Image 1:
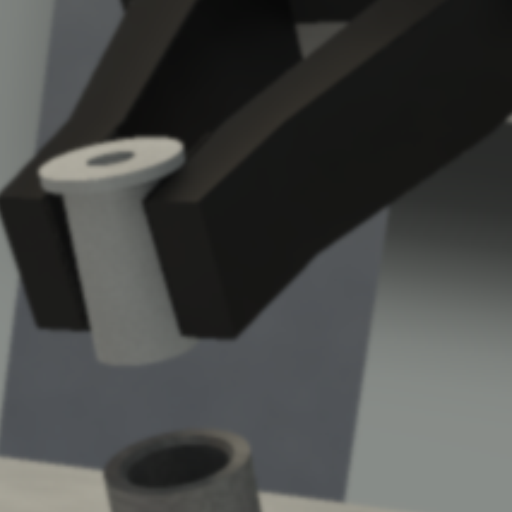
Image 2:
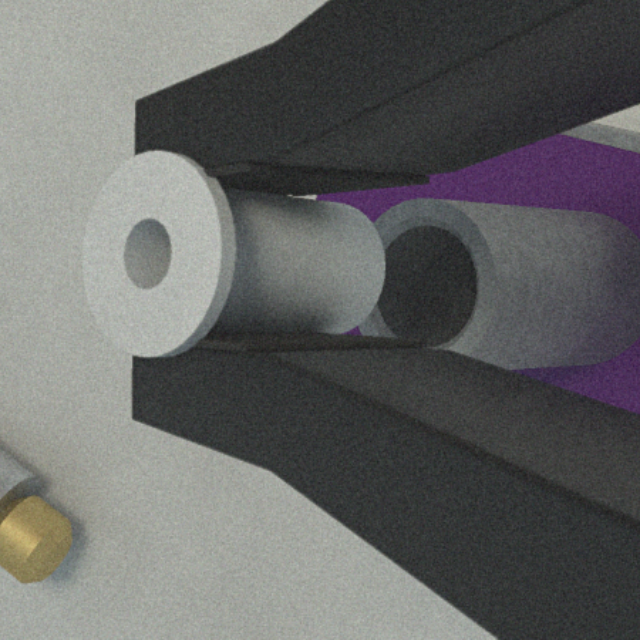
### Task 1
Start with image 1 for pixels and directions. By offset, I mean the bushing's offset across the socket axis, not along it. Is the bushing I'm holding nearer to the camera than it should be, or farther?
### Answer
It's farther than it should be.

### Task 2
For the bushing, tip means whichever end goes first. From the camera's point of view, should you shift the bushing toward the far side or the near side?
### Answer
The near side

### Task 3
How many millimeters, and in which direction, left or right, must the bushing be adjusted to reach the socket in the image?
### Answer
1 mm, right

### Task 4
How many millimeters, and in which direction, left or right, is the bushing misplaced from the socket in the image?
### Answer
1 mm, left

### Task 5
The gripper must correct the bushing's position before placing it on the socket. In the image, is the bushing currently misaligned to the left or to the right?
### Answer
To the left

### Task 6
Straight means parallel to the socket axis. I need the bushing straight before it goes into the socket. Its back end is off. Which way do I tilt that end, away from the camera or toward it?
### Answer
Toward the camera.

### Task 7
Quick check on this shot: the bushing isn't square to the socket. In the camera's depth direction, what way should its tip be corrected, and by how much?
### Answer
Away from the camera, 3°

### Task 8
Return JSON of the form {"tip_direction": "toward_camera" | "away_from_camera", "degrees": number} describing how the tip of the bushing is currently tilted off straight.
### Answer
{"tip_direction": "toward_camera", "degrees": 3}
